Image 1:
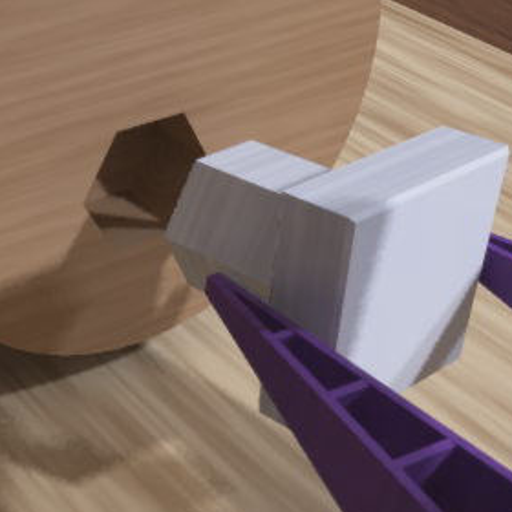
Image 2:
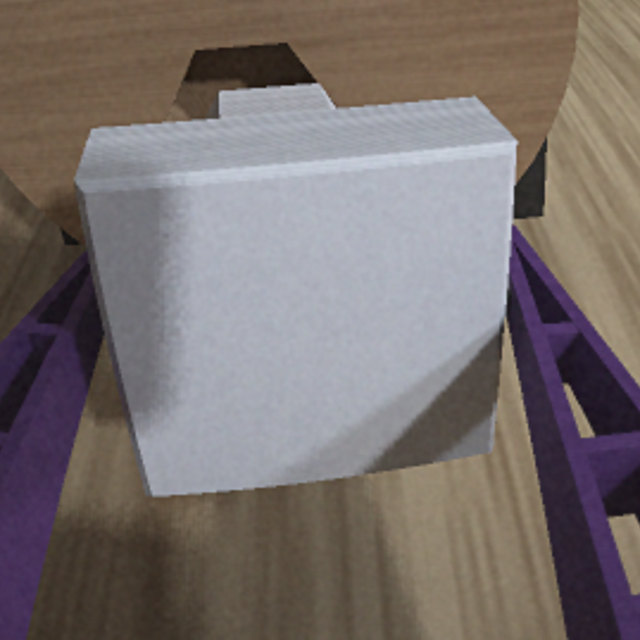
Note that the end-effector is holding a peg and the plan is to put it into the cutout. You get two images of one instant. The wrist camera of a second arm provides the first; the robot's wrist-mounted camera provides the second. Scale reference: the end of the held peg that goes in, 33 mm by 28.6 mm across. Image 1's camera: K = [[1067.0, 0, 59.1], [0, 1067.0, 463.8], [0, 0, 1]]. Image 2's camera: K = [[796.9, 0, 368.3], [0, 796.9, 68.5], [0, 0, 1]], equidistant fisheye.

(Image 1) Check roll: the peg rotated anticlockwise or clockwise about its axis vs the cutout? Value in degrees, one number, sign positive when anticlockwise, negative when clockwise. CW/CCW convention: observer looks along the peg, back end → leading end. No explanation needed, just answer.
-4
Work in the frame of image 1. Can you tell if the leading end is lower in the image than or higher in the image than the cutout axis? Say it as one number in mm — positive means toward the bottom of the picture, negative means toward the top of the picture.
-4.2
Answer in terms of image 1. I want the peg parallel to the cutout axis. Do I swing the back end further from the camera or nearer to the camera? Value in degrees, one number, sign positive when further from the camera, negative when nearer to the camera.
-4
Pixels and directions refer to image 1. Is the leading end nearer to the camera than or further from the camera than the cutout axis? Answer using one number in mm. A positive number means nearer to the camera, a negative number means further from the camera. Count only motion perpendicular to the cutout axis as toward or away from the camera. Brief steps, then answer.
Image 1: leading end at (215, 212), cutout at (148, 183)
Image 2: leading end at (273, 164), cutout at (251, 118)
Let g be the gap along the axis, d the offset away from image 1's camera, and s the offset downward in image 1
s ≈ -4.2 mm
In image 1 it looks 15.3 mm out along the axis: 0.69 g + 0.72 d + 0.01 s = 15.3
In image 2 it looks 5.6 mm across the axis (right is positive): 0.9 d - 0.43 s = 5.6
Solving: g = 17.8 mm, d = 4.2 mm
Answer: -4.2
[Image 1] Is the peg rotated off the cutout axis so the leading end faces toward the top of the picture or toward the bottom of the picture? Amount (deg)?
Down, 11°
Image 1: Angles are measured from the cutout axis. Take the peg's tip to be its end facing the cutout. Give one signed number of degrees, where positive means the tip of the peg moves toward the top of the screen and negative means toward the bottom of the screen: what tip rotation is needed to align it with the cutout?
11
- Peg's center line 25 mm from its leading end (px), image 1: (304, 251)
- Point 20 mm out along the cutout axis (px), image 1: (198, 224)
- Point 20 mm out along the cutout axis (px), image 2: (238, 173)
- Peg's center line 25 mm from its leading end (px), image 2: (288, 236)
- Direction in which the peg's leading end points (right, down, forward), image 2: [-0.19, -0.30, 0.93]
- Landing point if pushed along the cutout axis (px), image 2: (281, 116)
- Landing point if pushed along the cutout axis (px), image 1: (170, 176)
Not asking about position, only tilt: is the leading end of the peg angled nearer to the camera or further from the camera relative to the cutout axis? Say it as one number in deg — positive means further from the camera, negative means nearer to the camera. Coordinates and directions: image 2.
8
